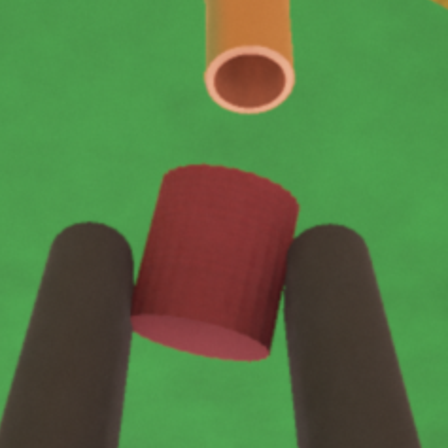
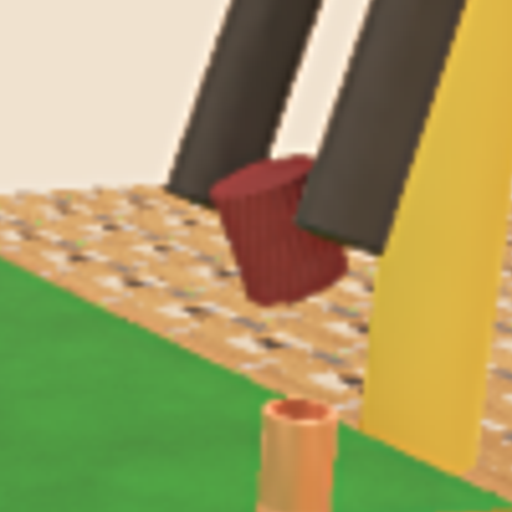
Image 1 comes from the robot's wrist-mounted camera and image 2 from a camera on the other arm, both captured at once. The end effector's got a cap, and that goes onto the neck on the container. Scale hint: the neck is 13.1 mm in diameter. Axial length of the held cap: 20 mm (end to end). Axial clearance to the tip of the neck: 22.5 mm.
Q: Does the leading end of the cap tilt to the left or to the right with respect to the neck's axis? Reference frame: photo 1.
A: right
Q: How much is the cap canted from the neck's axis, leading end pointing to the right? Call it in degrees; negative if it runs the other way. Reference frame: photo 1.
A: 13
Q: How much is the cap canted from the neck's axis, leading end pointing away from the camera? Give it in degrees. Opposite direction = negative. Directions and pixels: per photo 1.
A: -20
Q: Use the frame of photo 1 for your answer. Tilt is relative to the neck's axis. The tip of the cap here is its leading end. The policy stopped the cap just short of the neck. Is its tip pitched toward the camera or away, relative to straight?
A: Its tip is pitched toward the camera.
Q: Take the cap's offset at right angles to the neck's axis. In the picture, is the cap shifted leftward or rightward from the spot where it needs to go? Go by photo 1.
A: It's shifted leftward.
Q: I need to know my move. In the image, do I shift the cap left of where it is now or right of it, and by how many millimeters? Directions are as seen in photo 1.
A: Right of it, 3.0 mm
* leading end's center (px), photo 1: [230, 195]
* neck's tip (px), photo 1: [249, 81]
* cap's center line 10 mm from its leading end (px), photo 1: [214, 265]
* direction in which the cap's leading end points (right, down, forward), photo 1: [0.21, -0.91, 0.35]
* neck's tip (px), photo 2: [301, 409]
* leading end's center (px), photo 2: [298, 281]
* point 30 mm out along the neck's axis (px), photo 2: [315, 242]
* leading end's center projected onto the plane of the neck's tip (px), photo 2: [288, 405]
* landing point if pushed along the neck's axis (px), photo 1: [229, 81]
